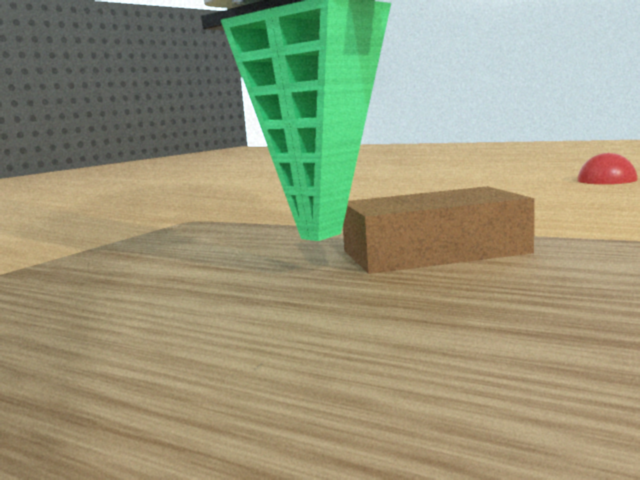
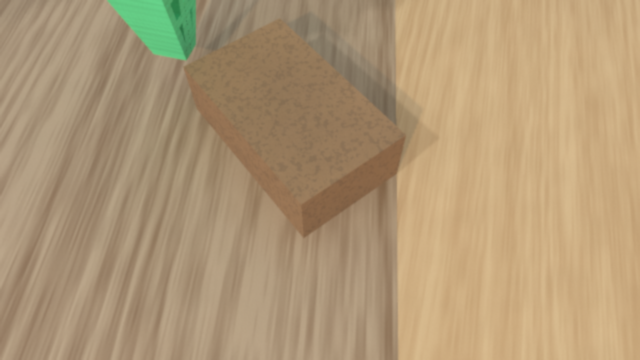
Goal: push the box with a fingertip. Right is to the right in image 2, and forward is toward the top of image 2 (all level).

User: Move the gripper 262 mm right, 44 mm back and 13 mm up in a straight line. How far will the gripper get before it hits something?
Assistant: About 12 mm
